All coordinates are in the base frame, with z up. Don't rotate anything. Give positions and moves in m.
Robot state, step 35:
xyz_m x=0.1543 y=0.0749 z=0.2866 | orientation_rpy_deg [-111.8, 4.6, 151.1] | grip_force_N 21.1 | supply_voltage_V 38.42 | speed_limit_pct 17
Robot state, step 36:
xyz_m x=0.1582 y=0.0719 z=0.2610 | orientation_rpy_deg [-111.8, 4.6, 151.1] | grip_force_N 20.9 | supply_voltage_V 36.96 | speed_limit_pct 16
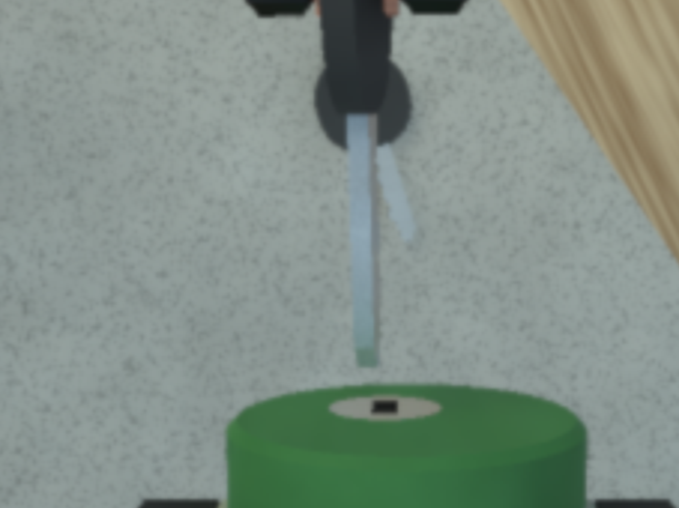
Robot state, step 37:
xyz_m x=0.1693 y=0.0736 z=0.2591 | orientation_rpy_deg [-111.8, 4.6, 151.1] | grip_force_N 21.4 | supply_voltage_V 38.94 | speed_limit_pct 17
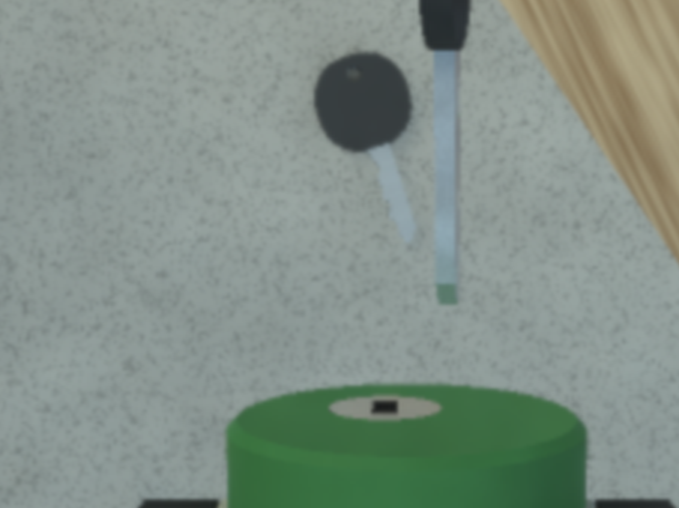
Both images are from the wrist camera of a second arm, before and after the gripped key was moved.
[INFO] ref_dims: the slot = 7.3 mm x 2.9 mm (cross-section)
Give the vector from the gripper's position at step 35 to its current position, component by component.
x=0.0150 y=-0.0013 z=-0.0275
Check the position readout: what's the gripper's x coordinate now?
0.1693 m
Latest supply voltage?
38.94 V
